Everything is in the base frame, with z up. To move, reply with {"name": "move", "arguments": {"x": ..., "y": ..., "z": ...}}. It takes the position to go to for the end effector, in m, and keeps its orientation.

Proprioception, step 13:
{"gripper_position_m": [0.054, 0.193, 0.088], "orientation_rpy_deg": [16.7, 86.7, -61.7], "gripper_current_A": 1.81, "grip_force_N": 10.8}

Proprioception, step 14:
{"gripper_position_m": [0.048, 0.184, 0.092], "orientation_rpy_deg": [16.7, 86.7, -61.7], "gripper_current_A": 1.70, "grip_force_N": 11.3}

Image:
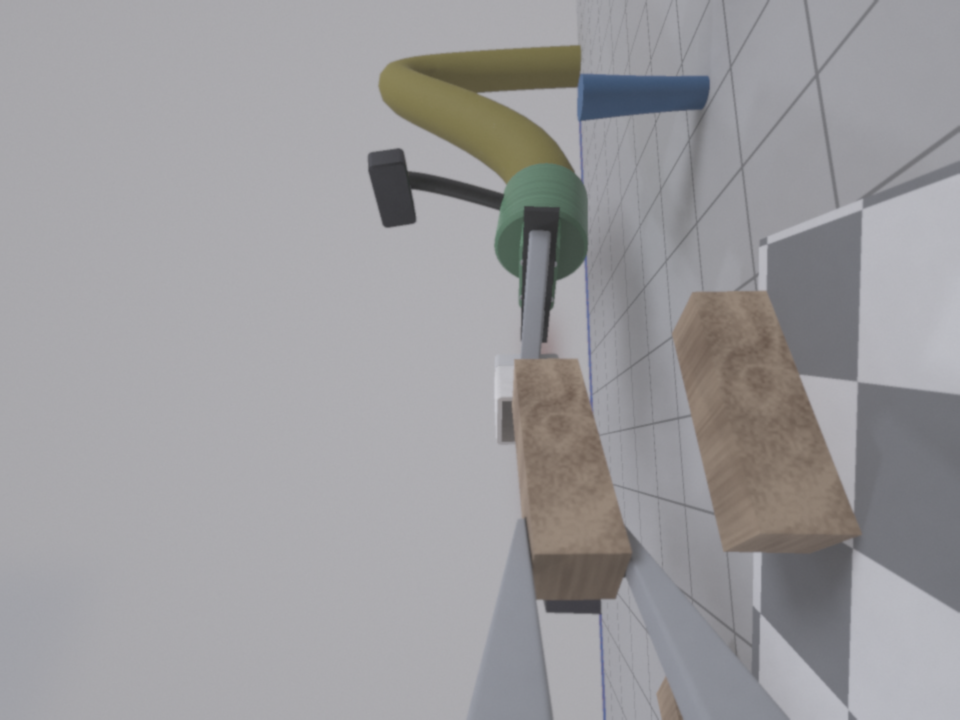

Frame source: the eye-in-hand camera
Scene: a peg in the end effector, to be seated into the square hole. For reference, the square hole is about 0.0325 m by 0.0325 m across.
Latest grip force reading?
11.3 N

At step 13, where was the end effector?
[0.054, 0.193, 0.088]
